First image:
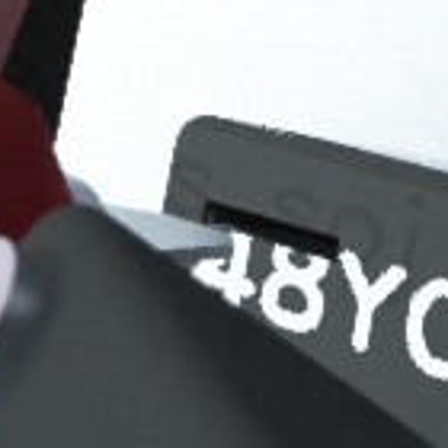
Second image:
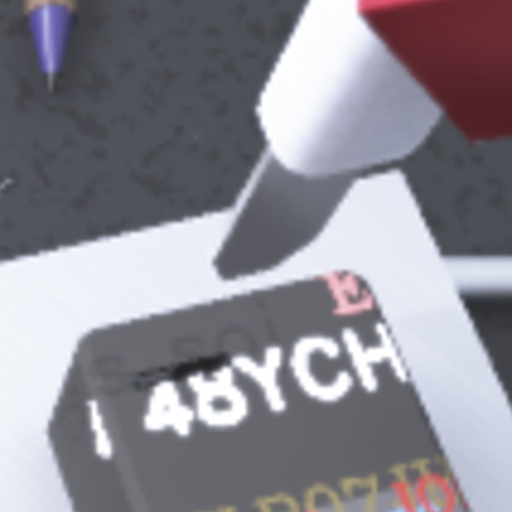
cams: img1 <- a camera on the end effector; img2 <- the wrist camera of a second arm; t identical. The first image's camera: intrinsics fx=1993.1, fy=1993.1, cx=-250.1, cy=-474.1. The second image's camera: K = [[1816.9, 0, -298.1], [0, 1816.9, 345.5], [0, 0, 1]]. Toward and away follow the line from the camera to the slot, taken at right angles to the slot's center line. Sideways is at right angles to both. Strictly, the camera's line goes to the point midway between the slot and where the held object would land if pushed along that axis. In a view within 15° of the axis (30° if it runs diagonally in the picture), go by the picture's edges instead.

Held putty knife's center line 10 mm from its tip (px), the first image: [155, 229]
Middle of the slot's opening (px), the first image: [269, 230]
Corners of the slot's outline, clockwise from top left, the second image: [126, 375], [227, 351], [234, 367], [132, 391]
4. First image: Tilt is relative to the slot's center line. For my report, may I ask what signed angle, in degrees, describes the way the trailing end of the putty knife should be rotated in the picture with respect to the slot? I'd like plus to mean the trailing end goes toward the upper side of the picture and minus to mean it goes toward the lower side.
+3°
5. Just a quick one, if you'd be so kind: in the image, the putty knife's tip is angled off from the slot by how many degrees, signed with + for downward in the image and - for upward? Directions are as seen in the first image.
-3°
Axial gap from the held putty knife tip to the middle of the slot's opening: 27 mm
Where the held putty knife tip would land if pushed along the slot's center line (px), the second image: [197, 365]
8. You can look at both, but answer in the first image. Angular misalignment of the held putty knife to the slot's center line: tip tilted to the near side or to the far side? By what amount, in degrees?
Near side, 1°
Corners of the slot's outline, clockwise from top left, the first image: [205, 198], [339, 238], [335, 262], [201, 222]
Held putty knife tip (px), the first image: [197, 227]
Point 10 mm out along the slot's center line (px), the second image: [196, 340]
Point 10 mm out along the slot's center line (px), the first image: [235, 227]
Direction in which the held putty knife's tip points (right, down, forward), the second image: [0.03, 0.37, 0.93]
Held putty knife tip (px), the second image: [245, 274]
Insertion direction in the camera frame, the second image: [0.03, 0.42, 0.91]
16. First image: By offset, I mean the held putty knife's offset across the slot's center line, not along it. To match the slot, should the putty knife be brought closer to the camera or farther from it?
Farther
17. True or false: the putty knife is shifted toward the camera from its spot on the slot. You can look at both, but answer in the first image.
True
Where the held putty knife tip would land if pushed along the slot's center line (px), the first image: [294, 234]
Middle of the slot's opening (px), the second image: [180, 371]
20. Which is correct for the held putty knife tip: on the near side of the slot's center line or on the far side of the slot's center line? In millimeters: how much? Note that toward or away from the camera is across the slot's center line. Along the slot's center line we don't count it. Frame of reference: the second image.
Far side, 2 mm
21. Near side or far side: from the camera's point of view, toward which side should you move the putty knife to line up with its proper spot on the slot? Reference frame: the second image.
Near side
